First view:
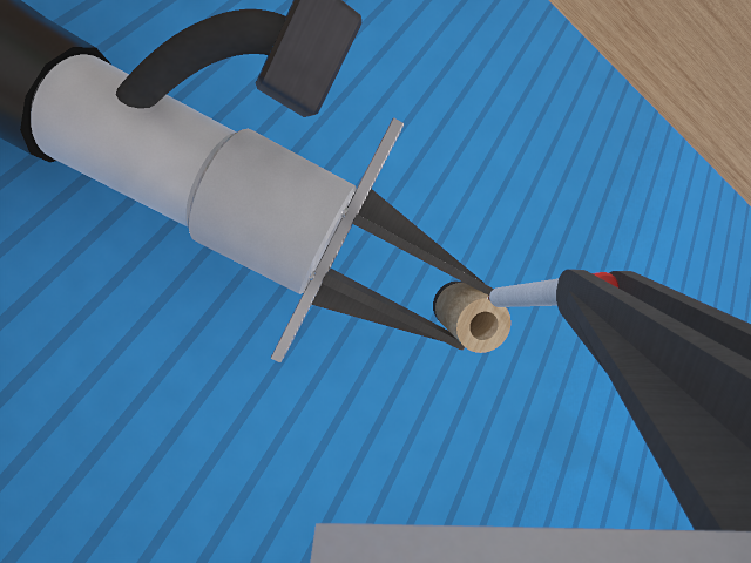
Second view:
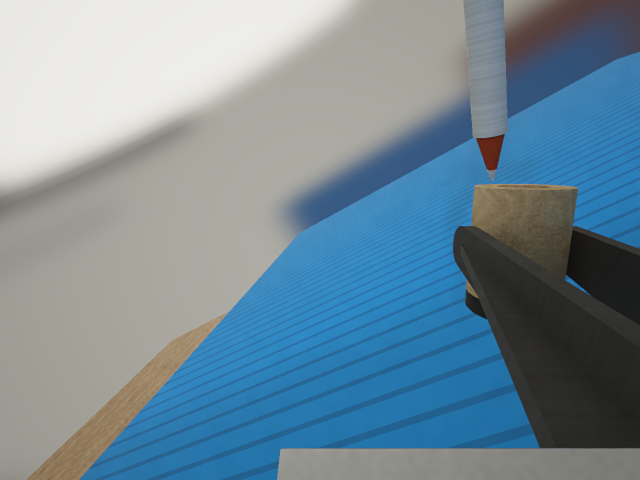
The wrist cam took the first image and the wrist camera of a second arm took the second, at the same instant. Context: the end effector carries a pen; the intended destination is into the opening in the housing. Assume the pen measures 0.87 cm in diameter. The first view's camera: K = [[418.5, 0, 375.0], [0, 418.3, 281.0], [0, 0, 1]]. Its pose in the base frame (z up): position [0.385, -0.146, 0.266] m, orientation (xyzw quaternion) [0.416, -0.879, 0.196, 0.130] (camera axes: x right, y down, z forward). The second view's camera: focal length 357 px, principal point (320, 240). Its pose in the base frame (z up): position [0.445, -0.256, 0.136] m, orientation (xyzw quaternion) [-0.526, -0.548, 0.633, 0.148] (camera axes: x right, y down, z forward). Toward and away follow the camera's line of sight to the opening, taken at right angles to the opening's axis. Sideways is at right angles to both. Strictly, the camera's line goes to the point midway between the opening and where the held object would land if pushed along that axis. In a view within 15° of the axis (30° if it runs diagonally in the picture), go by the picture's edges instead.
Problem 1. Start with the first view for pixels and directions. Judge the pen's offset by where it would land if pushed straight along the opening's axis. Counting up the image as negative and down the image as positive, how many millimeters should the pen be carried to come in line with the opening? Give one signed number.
+14.4 mm
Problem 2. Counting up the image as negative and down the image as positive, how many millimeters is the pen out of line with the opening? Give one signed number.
-14.4 mm
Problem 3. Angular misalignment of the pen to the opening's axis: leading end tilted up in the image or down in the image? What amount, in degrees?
17 degrees down
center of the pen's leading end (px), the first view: (488, 298)
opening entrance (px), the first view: (484, 325)
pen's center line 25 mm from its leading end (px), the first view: (510, 296)
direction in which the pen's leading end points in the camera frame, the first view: [-0.09, 0.07, 0.99]
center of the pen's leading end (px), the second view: (492, 180)
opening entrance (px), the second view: (523, 186)
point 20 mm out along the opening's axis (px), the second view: (530, 118)
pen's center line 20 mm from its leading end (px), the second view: (488, 108)
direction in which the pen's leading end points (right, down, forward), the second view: [0.23, 0.89, 0.38]
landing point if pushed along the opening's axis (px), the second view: (491, 188)
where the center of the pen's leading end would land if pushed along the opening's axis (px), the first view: (486, 297)
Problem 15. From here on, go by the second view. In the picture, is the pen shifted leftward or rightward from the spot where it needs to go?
It's shifted leftward.
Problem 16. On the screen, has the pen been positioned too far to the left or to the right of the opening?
It has been positioned too far to the left.
